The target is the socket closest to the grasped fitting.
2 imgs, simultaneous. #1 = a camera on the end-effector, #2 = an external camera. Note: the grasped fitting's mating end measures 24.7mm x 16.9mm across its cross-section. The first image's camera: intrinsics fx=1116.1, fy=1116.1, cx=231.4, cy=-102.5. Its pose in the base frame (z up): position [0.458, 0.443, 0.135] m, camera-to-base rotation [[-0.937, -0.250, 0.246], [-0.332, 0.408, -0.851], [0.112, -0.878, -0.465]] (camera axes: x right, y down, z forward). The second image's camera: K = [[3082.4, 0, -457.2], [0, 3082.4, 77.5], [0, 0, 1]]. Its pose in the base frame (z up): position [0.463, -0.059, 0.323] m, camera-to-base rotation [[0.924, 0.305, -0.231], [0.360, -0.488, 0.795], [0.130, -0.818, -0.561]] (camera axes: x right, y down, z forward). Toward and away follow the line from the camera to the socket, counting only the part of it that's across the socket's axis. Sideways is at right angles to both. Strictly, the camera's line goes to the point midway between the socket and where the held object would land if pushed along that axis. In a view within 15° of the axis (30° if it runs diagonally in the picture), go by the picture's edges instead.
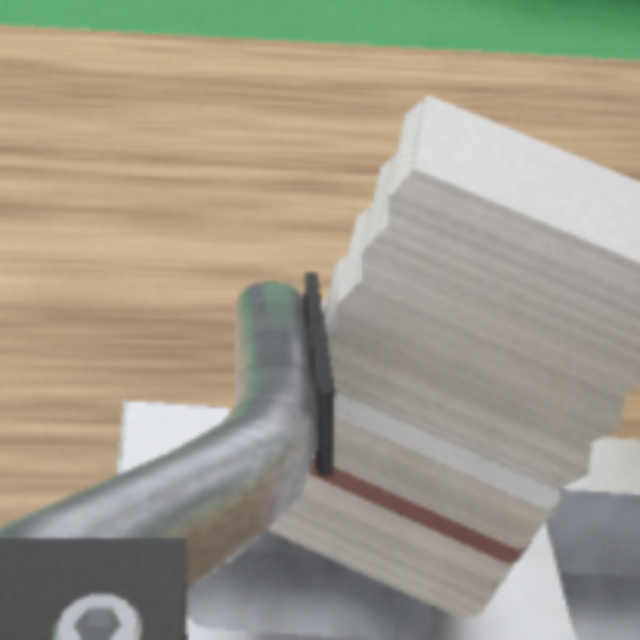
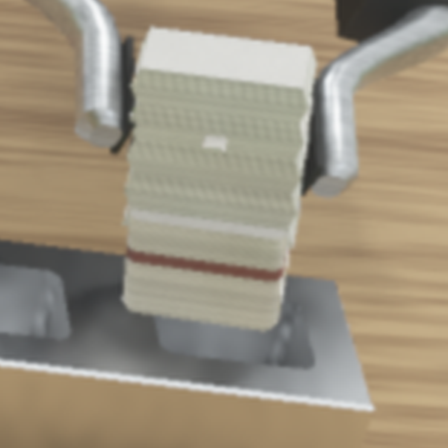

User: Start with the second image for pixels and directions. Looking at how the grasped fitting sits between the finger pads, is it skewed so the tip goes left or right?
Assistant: Right
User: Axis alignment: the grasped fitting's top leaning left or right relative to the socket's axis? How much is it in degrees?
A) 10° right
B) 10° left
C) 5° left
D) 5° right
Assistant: B
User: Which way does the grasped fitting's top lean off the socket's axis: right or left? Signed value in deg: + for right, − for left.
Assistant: -10
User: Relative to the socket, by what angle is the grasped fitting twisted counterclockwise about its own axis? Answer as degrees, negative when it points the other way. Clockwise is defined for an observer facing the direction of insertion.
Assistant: -15
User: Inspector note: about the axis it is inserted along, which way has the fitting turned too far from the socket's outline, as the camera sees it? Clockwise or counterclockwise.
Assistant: clockwise
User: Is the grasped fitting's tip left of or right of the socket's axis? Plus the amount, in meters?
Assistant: 0.006 m left
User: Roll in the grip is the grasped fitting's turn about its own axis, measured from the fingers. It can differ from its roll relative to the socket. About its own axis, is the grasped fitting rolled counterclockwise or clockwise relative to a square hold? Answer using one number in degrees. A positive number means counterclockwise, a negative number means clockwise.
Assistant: -15
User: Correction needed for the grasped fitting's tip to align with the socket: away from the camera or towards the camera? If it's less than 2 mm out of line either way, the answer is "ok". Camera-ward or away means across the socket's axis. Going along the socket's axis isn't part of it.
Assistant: Away
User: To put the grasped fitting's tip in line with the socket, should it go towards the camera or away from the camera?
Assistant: Away
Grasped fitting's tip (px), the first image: (373, 503)
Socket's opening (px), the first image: (304, 547)
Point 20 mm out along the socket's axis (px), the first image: (333, 425)
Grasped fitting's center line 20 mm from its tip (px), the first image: (443, 380)
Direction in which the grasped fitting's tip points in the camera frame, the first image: [-0.29, 0.85, 0.44]
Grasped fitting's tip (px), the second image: (204, 291)
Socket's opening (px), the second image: (231, 326)
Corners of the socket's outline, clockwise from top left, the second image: (146, 282), (299, 301), (318, 371), (161, 351)
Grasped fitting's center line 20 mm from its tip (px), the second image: (213, 192)
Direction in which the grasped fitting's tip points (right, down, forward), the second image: [0.05, 0.82, 0.56]
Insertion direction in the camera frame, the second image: [-0.13, 0.82, 0.56]
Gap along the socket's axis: 0.007 m
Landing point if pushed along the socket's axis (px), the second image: (193, 324)
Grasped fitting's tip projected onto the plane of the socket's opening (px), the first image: (362, 544)
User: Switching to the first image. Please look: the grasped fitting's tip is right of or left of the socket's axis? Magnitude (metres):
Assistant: 0.006 m right
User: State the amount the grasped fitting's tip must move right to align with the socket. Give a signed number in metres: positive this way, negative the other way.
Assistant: -0.006
